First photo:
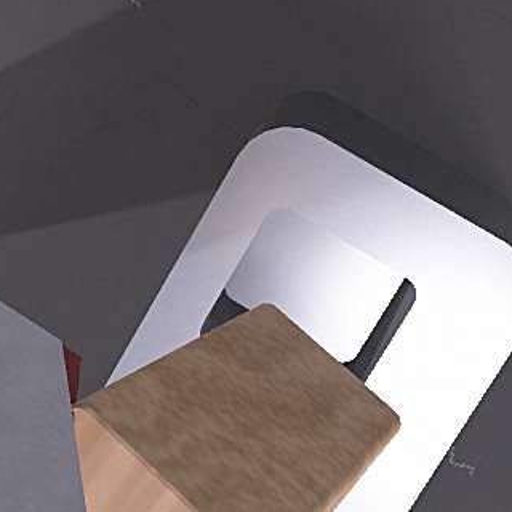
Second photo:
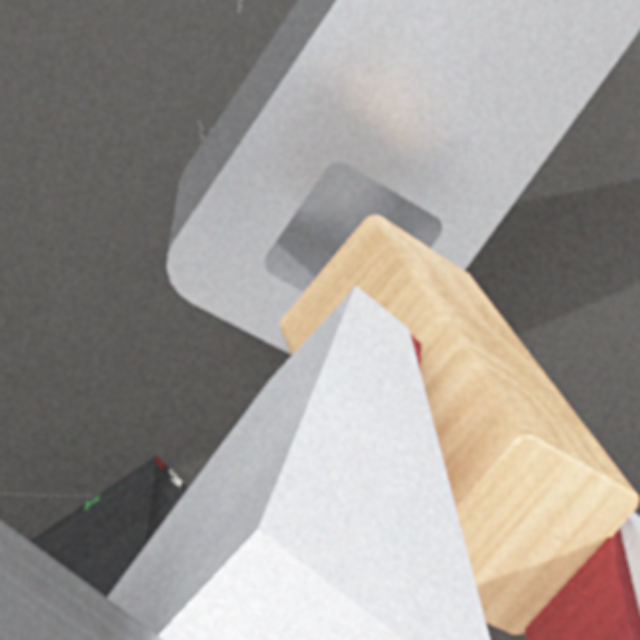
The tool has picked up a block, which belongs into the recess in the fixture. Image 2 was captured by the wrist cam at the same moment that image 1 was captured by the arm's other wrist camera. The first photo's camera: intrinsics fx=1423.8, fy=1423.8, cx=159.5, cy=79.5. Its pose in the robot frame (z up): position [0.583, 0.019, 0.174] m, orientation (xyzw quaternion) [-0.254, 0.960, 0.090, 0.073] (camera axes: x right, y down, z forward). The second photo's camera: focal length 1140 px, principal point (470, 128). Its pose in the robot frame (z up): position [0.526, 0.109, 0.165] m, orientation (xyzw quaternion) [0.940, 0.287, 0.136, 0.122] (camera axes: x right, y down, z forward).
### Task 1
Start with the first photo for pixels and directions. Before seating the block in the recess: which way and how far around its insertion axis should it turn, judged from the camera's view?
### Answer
counterclockwise 6°

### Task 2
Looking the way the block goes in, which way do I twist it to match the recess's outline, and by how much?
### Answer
Counterclockwise, 6°

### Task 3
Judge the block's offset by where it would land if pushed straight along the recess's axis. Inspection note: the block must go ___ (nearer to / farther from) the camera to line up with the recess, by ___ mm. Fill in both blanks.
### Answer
Nearer to, 3.3 mm

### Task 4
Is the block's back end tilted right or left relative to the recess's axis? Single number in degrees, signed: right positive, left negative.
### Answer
-14

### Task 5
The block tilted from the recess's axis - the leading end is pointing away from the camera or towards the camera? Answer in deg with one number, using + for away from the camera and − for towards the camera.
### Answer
2

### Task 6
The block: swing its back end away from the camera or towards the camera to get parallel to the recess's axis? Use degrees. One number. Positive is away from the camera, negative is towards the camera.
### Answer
2
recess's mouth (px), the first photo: (306, 314)
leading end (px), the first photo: (282, 424)
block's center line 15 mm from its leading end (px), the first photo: (223, 471)
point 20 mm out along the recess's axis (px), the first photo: (288, 378)
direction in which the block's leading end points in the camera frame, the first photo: [0.40, -0.03, 0.92]
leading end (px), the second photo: (377, 301)
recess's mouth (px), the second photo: (354, 245)
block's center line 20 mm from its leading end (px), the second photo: (442, 408)
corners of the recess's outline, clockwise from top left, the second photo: (334, 156), (448, 223), (372, 329), (257, 267)
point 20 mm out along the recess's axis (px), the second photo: (369, 315)
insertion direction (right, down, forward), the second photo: [-0.18, -0.31, 0.93]
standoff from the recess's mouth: 23.1 mm
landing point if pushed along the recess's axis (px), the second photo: (358, 221)
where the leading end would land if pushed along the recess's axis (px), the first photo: (304, 344)
